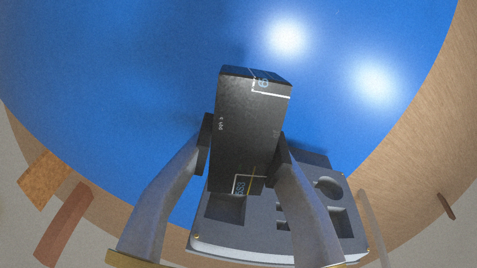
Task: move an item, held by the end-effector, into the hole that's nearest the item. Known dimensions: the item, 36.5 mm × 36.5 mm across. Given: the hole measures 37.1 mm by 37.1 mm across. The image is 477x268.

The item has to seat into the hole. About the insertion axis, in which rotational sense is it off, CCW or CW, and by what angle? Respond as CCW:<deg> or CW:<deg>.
CCW:7

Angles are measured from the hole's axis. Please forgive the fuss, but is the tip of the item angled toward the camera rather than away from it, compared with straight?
Yes

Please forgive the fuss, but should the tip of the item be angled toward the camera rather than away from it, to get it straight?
No

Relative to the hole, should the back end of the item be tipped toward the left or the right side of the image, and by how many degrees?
Toward the right side, 6 degrees

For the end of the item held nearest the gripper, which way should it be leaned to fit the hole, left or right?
right

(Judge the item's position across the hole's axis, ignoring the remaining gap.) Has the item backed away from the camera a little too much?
No

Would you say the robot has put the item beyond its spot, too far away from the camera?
No

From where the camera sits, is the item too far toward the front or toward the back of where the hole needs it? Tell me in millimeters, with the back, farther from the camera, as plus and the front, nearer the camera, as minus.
-3.3 mm

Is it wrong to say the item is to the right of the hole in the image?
Yes
